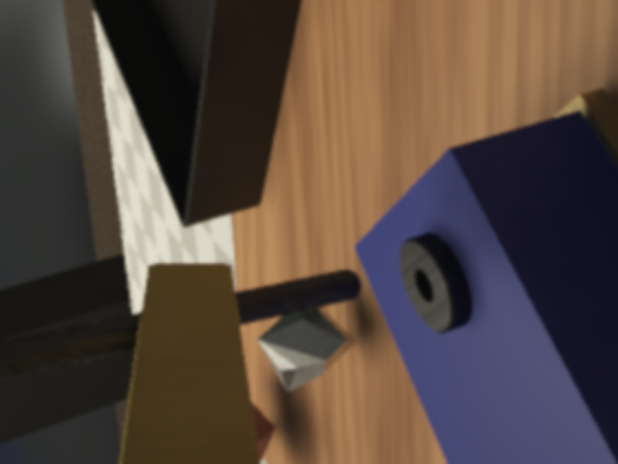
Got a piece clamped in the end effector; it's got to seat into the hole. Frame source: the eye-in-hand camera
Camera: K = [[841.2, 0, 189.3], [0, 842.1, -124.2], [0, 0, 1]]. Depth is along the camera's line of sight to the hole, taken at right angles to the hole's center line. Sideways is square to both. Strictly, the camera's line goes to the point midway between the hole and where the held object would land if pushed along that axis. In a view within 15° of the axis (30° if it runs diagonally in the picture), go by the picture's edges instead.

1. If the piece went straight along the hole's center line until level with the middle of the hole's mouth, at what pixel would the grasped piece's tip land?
(410, 264)

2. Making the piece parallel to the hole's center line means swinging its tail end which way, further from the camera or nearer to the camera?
Further

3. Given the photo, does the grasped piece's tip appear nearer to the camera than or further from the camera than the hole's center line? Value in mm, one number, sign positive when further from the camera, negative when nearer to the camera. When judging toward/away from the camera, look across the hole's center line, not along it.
2

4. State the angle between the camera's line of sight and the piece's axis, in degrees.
59

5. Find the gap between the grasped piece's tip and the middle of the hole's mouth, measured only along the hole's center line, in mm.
10

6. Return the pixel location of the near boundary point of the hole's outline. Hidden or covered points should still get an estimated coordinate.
(430, 283)

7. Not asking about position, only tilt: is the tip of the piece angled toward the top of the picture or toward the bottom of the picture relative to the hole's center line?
Down

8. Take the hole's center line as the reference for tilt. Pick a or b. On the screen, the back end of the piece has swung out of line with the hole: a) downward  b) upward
b

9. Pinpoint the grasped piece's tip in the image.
(358, 282)

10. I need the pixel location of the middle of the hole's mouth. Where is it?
(423, 285)
